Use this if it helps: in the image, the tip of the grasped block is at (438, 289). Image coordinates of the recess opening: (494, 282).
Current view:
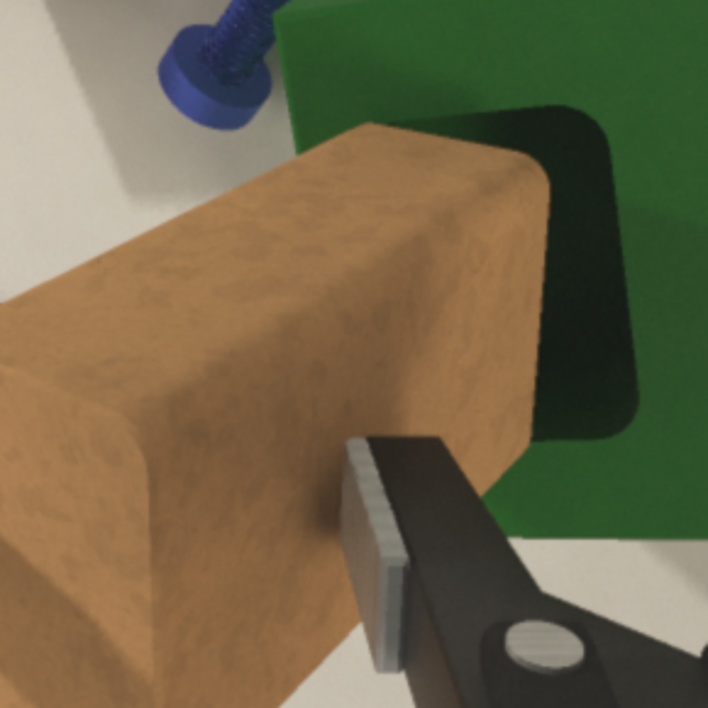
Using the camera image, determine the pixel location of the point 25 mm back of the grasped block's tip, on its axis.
(324, 373)

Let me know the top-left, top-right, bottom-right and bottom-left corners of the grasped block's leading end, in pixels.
(351, 121), (549, 160), (526, 460), (344, 396)

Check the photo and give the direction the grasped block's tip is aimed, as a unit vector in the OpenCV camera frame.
[0.63, -0.26, 0.73]

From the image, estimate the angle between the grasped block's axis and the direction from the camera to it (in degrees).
35

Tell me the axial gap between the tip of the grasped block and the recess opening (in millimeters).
4.9

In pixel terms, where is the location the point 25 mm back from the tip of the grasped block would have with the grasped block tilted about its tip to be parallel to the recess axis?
(406, 383)

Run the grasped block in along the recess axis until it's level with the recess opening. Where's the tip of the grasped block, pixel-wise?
(443, 273)

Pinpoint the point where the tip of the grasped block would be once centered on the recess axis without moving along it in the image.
(491, 297)

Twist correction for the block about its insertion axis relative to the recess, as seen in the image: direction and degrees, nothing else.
counterclockwise 11°

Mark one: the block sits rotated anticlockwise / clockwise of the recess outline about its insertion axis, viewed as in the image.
clockwise

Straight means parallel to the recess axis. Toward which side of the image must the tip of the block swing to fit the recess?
Left

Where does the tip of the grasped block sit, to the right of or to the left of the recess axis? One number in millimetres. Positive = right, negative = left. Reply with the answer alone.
-6.0

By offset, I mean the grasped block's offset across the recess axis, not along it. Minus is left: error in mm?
-6.0 mm

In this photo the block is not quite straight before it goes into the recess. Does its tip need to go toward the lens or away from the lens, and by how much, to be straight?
Away from the lens, 6°
